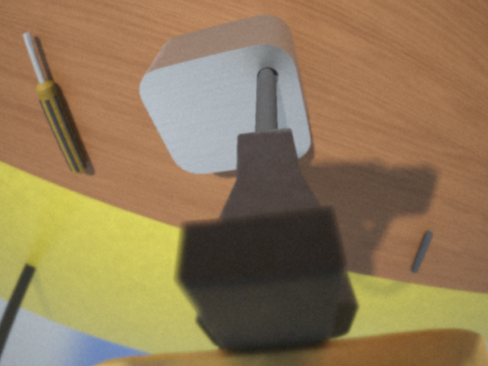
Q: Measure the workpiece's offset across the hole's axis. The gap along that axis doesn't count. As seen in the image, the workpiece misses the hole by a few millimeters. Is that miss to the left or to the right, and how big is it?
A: To the left, 0.7 mm
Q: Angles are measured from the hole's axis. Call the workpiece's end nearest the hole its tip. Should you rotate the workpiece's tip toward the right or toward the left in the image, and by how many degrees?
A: Toward the right, 2°
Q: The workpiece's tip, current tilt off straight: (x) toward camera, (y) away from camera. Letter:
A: x
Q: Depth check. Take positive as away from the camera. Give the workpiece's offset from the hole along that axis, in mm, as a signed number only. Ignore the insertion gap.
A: -2.1
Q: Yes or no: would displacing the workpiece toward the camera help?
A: No
